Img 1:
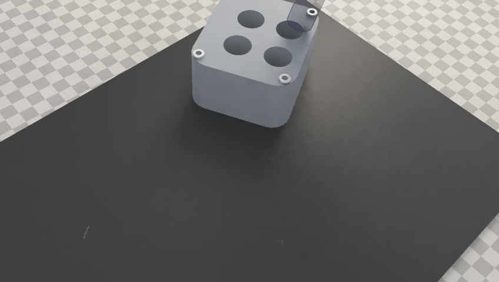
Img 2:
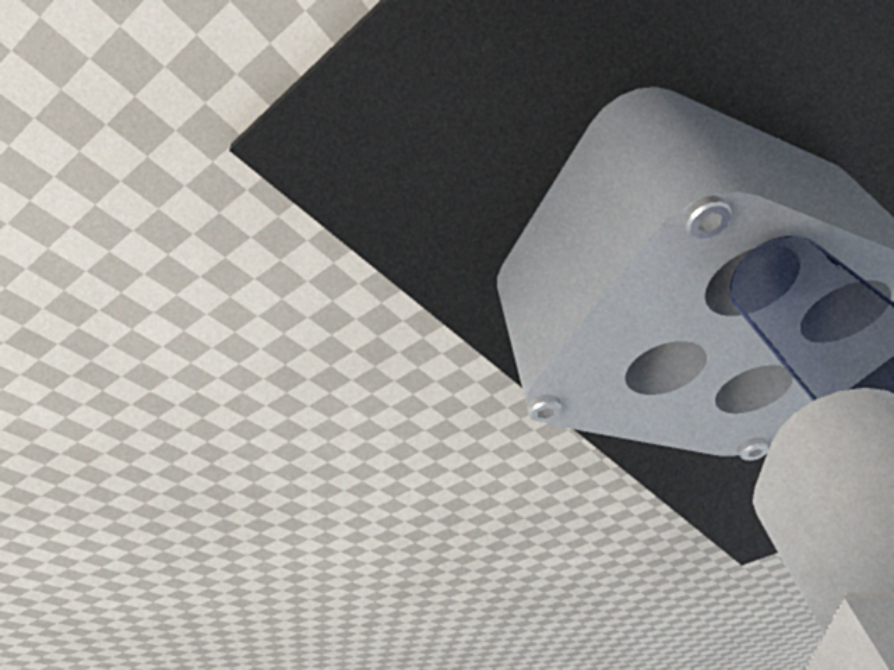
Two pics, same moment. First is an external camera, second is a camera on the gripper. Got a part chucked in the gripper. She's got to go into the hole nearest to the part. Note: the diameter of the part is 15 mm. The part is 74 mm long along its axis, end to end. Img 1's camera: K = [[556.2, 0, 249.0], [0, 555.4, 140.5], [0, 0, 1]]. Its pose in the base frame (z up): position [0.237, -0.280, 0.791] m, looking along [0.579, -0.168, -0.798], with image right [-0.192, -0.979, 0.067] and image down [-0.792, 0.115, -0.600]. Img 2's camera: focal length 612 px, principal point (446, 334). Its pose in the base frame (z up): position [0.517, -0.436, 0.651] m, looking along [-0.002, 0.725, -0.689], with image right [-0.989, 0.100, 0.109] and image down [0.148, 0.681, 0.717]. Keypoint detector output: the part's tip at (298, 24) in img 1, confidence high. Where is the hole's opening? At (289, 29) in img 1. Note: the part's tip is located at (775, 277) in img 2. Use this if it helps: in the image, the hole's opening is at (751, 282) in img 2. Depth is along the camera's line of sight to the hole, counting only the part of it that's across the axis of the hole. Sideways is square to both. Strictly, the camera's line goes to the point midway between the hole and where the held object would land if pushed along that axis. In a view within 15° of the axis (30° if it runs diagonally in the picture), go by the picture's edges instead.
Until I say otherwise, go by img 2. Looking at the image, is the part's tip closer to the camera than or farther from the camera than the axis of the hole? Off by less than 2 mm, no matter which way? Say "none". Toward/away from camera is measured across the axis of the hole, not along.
Closer
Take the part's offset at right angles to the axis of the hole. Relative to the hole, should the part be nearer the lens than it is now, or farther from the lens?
Farther
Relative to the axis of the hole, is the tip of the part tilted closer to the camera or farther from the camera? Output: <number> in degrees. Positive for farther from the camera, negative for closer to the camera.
15
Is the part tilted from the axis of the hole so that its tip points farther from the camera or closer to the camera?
Farther
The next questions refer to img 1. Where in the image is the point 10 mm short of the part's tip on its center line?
(305, 10)
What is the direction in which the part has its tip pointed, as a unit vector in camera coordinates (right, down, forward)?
[-0.30, 0.67, 0.68]
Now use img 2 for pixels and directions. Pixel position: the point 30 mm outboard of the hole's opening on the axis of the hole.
(852, 429)
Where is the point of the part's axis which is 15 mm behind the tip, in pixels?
(825, 325)
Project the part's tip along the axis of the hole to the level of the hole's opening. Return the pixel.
(764, 261)
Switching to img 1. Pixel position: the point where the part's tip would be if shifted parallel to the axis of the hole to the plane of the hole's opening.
(297, 30)
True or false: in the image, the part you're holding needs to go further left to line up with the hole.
True
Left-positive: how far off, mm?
-4 mm
